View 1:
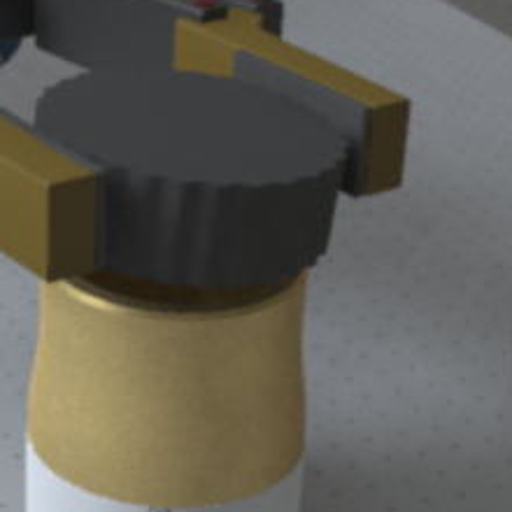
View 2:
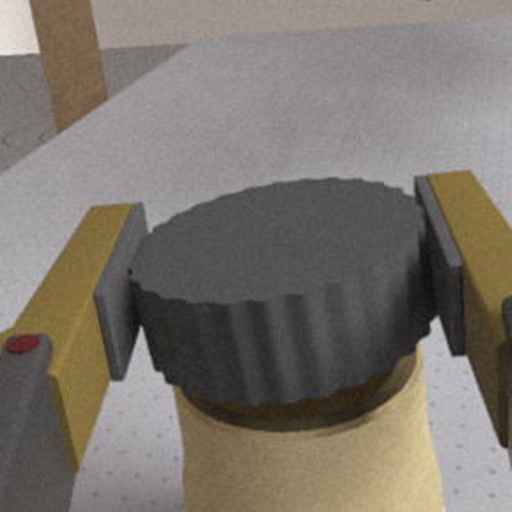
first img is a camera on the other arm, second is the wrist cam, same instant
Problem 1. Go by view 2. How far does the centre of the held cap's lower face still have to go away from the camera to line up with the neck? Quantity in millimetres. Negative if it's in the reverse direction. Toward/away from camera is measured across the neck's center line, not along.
-0.2
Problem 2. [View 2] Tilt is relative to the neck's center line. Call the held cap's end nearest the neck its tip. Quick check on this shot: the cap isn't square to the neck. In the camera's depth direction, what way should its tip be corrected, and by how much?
Away from the camera, 3.1°
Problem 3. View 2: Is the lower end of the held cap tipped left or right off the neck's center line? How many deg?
4.1° right
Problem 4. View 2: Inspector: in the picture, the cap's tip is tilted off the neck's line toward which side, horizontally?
Right
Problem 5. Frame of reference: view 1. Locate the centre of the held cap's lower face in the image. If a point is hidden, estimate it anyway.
(177, 217)
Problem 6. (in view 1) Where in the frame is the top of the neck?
(174, 253)
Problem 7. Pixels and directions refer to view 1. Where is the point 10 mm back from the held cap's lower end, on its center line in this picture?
(184, 167)
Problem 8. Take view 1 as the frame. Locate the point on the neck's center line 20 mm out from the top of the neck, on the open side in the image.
(179, 153)
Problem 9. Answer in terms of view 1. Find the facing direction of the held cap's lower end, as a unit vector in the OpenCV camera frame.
[-0.11, 0.89, 0.43]
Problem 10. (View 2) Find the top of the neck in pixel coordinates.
(294, 353)
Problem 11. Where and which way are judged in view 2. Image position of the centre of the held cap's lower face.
(290, 319)
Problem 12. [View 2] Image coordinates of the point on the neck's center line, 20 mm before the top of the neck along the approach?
(283, 263)
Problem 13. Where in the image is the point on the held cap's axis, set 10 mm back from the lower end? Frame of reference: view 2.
(280, 273)
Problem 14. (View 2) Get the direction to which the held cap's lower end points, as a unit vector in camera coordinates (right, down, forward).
[0.20, 0.94, 0.29]
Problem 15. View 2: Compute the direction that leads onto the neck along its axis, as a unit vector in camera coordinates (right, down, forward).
[0.13, 0.93, 0.34]
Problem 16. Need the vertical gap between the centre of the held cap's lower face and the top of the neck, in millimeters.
7.6
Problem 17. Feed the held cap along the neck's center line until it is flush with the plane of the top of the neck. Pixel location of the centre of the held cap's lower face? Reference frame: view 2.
(294, 352)
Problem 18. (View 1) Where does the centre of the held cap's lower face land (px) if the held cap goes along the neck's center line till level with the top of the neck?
(175, 254)
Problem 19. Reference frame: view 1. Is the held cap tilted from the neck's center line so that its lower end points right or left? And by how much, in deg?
5.1° left
